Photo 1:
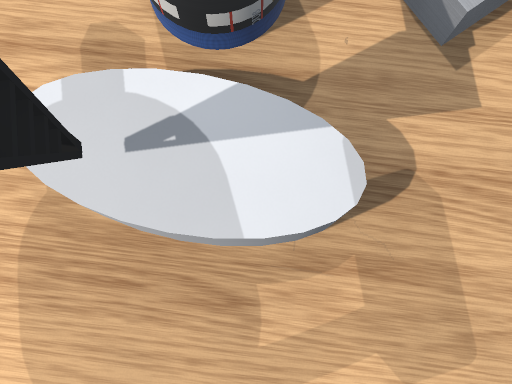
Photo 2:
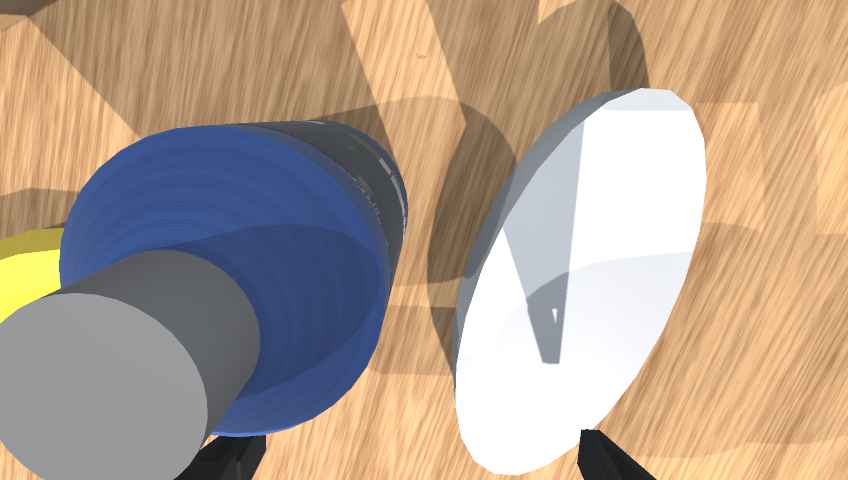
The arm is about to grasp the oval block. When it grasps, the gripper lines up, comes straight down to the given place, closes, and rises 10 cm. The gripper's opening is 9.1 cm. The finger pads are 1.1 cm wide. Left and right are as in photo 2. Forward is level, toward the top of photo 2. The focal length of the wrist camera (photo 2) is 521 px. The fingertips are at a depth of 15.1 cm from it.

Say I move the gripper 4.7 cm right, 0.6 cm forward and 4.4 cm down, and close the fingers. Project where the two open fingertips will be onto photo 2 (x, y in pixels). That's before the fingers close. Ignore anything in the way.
(427, 348) and (675, 358)

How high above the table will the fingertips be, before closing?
1.2 cm

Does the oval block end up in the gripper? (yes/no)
yes

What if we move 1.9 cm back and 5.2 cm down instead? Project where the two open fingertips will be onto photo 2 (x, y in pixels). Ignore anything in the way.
(310, 397) and (540, 406)
